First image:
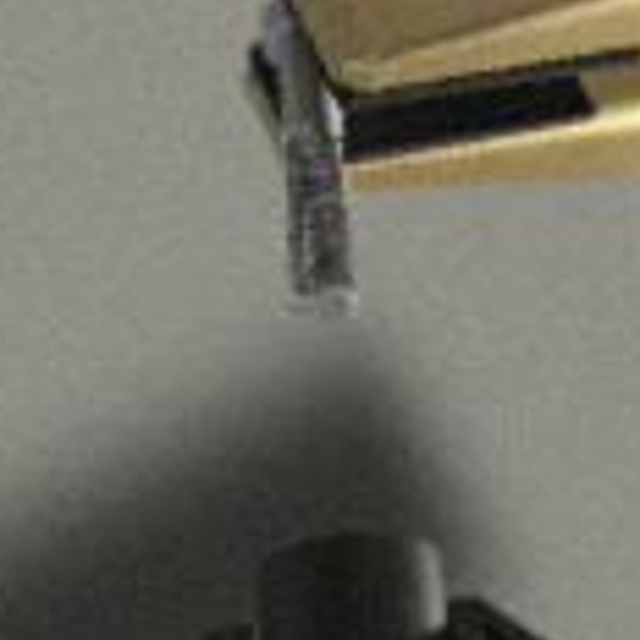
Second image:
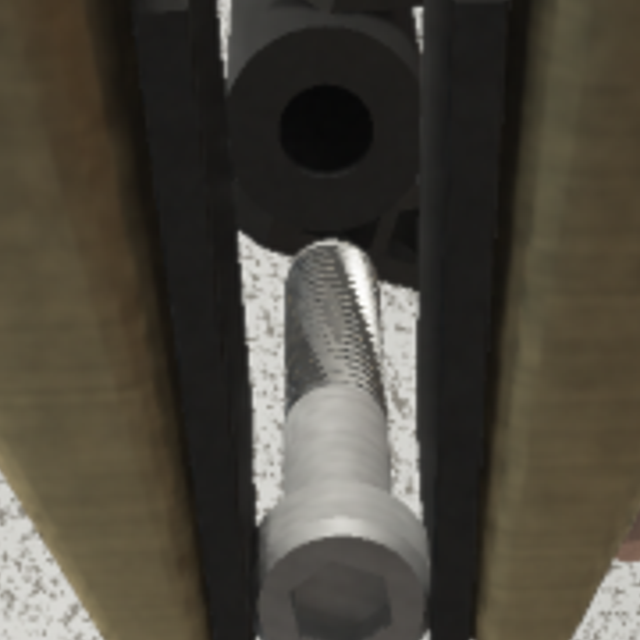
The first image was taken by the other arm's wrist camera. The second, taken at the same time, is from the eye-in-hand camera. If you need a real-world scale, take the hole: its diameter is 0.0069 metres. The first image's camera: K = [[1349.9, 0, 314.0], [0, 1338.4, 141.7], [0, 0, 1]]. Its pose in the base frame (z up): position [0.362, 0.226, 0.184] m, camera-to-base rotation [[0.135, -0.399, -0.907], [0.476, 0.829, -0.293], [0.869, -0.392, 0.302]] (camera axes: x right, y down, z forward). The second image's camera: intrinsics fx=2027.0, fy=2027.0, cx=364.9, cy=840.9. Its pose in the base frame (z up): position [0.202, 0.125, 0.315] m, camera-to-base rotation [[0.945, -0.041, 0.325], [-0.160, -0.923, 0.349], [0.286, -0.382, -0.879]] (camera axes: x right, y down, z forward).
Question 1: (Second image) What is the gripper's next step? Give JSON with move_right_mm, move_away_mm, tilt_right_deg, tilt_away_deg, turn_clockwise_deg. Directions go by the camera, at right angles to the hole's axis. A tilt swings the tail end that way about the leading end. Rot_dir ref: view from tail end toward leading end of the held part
{"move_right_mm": 0.0, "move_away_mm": -0.2, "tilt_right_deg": 0, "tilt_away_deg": 1, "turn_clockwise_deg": 0}
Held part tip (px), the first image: [324, 306]
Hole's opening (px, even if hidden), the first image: [348, 567]
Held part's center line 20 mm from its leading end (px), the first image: [311, 138]
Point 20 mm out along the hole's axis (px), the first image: [329, 351]
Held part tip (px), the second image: [331, 283]
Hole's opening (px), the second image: [326, 132]
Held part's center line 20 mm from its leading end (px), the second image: [336, 436]
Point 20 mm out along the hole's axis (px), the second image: [330, 248]
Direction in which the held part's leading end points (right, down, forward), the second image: [-0.03, -0.64, 0.77]
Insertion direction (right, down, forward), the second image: [-0.03, -0.64, 0.76]
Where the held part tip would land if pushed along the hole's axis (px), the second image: [326, 134]
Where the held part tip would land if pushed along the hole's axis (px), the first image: [346, 567]
